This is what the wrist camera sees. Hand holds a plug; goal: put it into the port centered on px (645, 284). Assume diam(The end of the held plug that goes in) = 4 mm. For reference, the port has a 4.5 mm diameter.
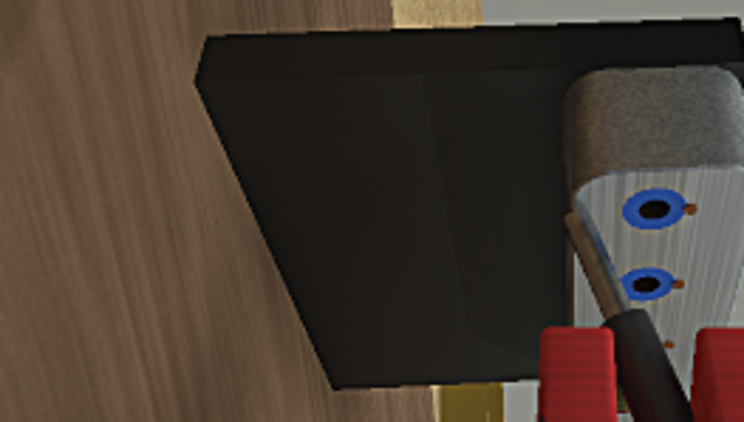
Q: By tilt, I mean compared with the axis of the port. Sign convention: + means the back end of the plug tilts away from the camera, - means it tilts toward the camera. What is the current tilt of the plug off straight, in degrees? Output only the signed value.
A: +6.8
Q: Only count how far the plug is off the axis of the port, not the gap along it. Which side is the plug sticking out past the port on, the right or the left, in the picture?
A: left
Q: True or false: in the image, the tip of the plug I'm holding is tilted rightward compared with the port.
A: False
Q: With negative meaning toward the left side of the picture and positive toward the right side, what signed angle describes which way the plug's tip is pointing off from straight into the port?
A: -16.4°
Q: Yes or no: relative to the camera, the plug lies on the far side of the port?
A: No
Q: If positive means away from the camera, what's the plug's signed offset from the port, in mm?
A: -20 mm
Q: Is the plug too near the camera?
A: Yes
